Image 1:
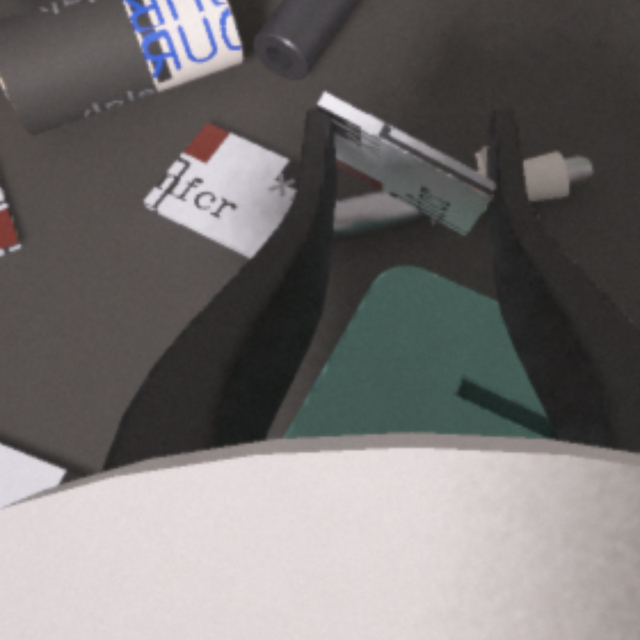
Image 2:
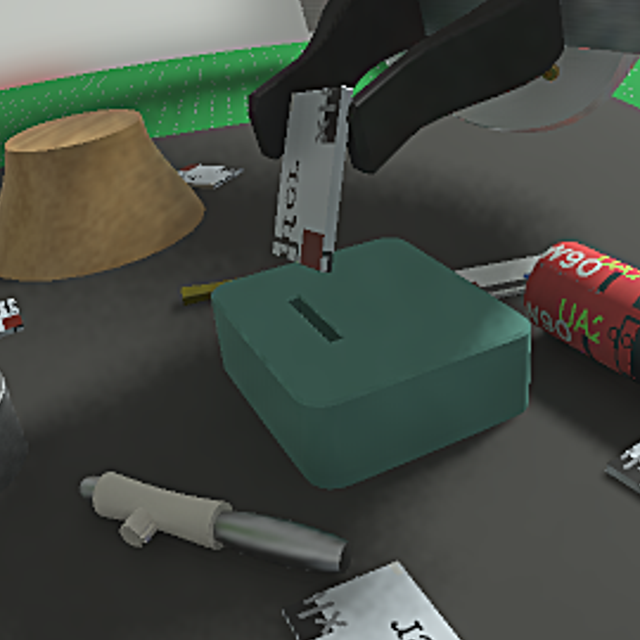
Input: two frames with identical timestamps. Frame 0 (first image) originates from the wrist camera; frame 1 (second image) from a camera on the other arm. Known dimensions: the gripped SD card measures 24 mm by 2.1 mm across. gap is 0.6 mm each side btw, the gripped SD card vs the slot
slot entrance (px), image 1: (528, 417)
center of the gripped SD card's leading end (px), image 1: (399, 193)
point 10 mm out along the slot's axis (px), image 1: (535, 396)
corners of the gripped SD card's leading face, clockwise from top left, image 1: (335, 150), (471, 224), (465, 236), (328, 162)
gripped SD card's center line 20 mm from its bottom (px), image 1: (404, 165)
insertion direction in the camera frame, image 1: [0.00, 0.54, 0.84]
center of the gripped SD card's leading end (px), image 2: (299, 262)
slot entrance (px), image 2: (313, 317)
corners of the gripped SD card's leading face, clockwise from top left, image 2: (272, 254), (282, 254), (331, 272), (320, 272)
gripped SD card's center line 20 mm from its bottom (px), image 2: (312, 155)
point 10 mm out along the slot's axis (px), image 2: (309, 279)
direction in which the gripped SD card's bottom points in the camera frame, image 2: [-0.12, 0.97, 0.19]
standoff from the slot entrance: 0.0295 m
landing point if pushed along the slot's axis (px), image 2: (316, 394)
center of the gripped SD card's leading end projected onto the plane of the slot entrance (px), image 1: (401, 280)
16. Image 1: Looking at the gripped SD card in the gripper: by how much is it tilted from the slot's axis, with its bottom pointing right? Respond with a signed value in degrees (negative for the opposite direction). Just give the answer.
-5.2
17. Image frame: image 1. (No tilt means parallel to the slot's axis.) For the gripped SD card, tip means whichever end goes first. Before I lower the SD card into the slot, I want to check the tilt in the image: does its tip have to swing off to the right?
Yes
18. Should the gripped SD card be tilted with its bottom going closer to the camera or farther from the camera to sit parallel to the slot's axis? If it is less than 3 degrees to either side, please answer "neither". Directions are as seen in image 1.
closer
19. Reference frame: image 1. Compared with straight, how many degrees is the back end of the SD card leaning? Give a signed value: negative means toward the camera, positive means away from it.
-21.1°
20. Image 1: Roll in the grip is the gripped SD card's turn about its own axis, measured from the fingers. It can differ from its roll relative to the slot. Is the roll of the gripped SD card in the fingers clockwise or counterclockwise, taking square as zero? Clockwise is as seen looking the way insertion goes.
clockwise
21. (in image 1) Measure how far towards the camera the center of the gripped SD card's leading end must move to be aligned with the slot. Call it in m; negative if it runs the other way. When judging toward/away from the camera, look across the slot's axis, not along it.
0.0224
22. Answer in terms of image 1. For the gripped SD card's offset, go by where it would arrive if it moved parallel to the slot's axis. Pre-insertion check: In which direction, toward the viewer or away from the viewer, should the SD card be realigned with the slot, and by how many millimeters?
Toward the viewer, 22.4 mm
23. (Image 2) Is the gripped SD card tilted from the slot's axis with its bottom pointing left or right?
left
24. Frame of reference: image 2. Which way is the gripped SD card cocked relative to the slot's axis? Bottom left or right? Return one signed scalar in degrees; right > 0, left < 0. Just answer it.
-12.6
